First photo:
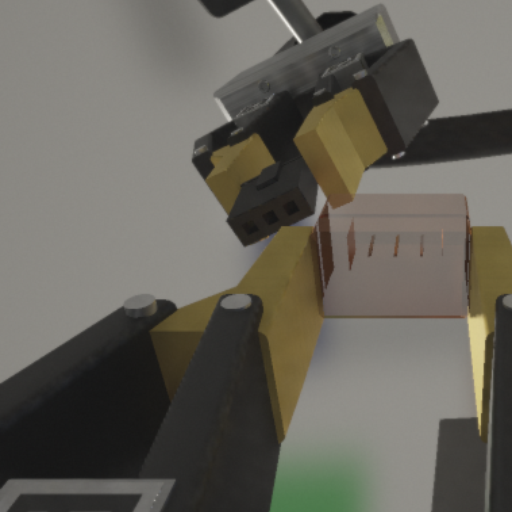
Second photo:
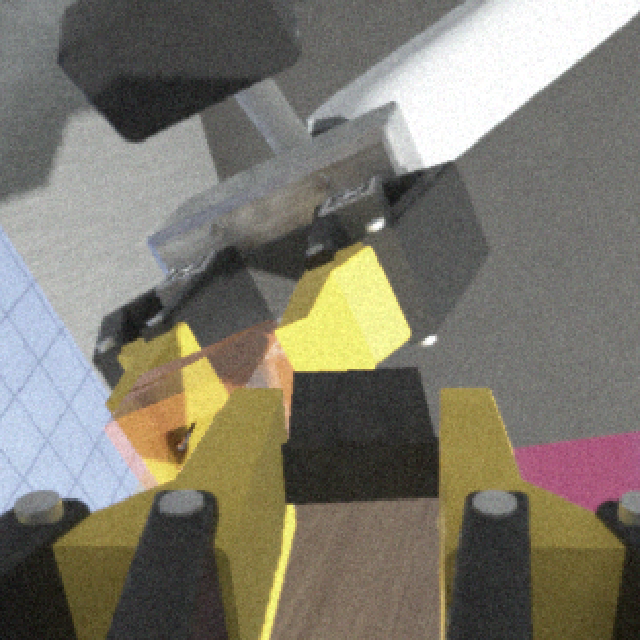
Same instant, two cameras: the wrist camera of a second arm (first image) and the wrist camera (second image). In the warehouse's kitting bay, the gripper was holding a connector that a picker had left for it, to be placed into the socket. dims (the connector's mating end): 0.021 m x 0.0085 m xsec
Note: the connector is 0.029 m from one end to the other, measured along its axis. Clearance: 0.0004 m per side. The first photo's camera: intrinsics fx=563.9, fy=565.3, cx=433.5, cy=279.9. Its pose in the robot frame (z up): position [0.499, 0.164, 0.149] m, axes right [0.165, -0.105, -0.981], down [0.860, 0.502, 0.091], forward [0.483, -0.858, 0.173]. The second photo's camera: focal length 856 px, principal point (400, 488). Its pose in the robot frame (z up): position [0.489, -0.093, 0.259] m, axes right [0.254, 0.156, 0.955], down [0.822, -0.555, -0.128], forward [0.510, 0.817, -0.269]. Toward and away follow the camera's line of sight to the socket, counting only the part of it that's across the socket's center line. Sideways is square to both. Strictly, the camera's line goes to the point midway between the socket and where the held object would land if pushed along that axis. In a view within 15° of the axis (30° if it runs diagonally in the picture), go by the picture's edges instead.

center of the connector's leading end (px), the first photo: (270, 217)
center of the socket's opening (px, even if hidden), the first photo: (398, 233)
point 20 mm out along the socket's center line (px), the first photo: (402, 203)
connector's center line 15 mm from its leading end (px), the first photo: (276, 197)
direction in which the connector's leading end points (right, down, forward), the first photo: [0.14, 0.48, -0.87]
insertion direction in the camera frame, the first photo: [0.00, 0.49, -0.87]
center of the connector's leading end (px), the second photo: (356, 391)
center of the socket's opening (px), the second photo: (205, 441)
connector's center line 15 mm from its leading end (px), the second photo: (359, 430)
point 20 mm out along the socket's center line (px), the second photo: (176, 499)
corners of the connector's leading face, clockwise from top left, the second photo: (293, 370), (417, 366), (417, 412), (297, 416)
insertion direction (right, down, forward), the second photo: [0.05, -0.54, 0.84]
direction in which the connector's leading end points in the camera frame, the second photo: [-0.07, -0.49, 0.87]
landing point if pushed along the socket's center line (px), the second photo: (360, 373)
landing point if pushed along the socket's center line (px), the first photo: (263, 229)

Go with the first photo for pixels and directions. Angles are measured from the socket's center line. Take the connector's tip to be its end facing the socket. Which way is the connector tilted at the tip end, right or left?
Right

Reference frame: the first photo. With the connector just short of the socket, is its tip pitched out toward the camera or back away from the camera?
Out toward the camera

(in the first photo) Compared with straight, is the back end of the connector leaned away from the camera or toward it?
Away from the camera

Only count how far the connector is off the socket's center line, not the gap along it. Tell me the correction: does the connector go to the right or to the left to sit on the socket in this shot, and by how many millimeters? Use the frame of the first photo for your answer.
To the right, 31.1 millimeters

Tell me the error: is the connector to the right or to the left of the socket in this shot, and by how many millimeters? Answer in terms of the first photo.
To the left, 31.1 millimeters

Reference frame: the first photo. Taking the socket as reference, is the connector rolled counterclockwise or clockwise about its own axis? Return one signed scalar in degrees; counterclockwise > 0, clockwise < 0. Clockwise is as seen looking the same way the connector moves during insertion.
-24

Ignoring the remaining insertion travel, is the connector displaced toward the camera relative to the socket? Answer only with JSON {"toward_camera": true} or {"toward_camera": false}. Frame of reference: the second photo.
{"toward_camera": true}
